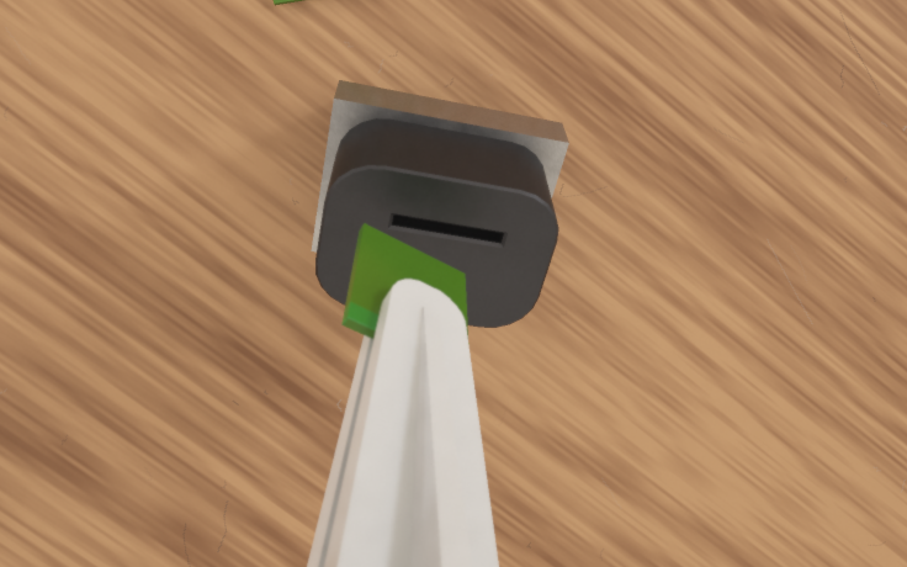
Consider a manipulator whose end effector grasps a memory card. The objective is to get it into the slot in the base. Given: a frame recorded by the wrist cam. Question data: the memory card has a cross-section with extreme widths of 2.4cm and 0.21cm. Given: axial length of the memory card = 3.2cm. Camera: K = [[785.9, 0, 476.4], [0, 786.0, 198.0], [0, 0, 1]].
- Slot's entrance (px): [448, 230]
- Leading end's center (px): [413, 252]
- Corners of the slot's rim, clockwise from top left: [393, 216], [504, 235], [501, 245], [391, 226]
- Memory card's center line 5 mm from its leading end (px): [412, 265]
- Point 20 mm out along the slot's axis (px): [449, 285]
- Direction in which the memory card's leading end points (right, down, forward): [-0.04, -0.46, 0.89]
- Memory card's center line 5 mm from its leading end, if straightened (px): [412, 265]
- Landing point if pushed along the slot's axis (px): [414, 228]
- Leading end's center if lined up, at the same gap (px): [448, 254]

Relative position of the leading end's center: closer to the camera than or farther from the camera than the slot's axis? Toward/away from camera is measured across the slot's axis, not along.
Closer

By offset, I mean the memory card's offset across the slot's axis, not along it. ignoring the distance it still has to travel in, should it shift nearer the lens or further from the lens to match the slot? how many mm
further from the lens, 0.7 mm

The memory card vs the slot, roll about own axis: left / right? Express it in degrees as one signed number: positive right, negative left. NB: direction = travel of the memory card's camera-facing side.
19
